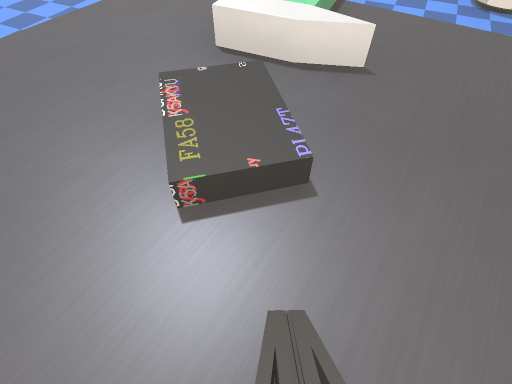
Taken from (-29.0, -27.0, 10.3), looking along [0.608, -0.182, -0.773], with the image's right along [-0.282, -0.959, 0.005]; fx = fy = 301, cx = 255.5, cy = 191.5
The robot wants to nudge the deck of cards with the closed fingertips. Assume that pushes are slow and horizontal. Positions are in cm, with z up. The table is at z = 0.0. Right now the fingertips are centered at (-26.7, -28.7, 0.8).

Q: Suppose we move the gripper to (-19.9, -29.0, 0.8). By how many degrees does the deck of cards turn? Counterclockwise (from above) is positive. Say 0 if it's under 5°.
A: 0

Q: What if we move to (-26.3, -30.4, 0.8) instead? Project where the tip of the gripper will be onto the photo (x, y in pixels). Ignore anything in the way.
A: (333, 295)
